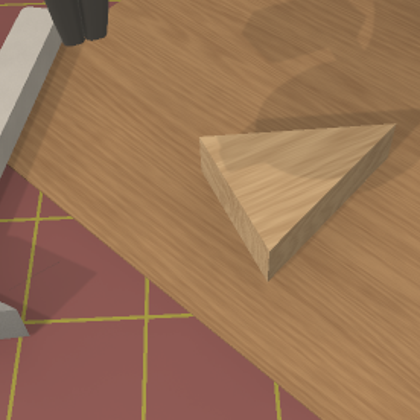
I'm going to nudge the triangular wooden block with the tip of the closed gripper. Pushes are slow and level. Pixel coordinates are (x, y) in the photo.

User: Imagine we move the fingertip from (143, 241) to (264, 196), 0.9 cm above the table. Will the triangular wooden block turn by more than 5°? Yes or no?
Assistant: No
